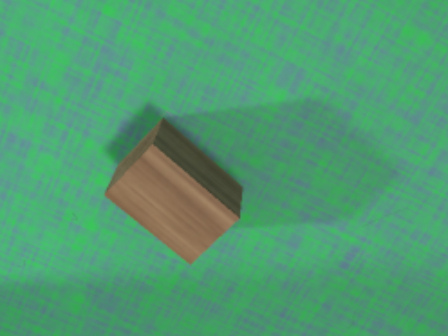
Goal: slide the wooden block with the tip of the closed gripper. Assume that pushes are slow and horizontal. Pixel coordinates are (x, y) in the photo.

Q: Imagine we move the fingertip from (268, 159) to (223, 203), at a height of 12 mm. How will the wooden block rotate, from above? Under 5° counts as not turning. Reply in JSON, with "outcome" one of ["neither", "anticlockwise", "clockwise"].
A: {"outcome": "clockwise"}
